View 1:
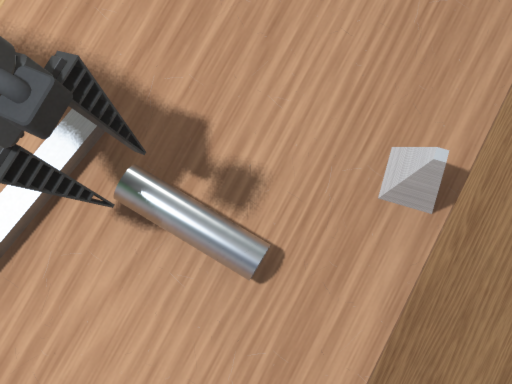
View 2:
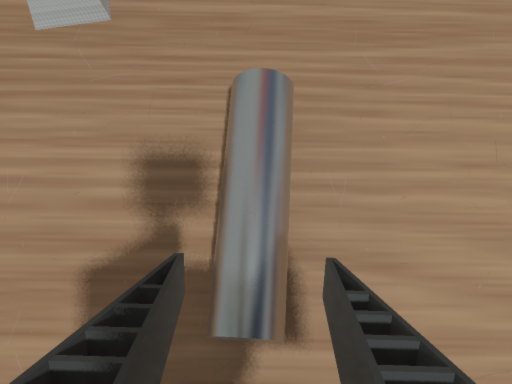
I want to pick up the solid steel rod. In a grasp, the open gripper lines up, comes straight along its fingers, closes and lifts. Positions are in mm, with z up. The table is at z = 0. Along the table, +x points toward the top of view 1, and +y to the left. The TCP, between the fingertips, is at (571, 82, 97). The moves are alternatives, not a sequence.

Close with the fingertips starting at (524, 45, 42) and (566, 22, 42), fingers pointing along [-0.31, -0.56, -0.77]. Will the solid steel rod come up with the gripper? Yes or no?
No

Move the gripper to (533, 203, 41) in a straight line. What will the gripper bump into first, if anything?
Nothing

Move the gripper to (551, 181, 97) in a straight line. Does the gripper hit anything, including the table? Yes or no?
No
